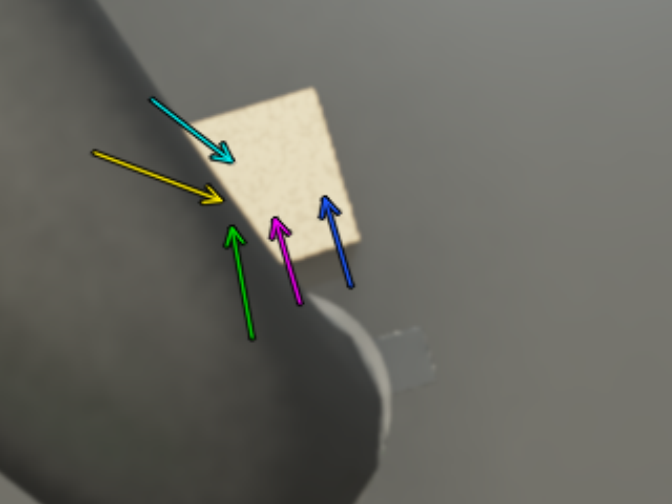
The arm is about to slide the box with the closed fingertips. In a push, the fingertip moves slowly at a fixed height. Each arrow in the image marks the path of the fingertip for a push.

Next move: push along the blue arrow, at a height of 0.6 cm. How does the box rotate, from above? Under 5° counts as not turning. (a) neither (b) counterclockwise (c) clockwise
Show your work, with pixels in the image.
The push goes from (351, 286) to (325, 199).
In the image, it goes mostly up.
The center of mass is at (264, 187).
The push's line passes right of the center of mass.
Pushing up, right of the center of mass, turns it counterclockwise.
Answer: b
